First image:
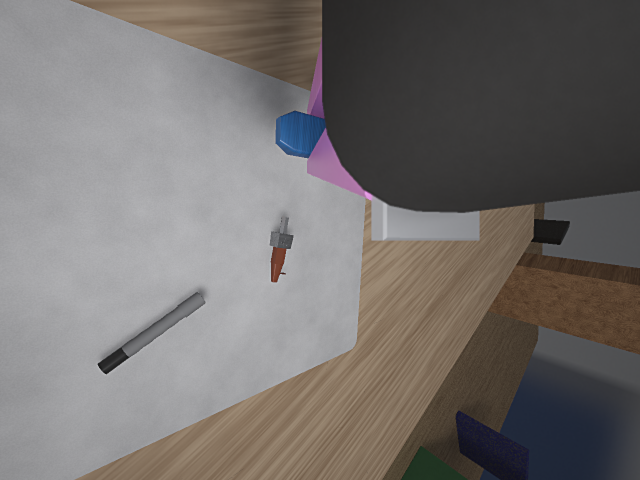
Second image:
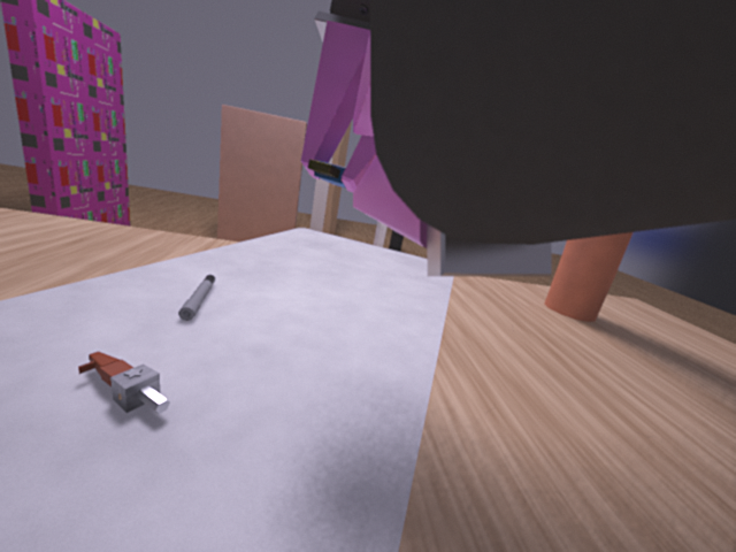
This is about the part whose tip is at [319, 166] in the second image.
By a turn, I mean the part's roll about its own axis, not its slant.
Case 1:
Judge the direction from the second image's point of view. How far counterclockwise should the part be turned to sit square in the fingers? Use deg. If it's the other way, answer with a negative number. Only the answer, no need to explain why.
-4.4
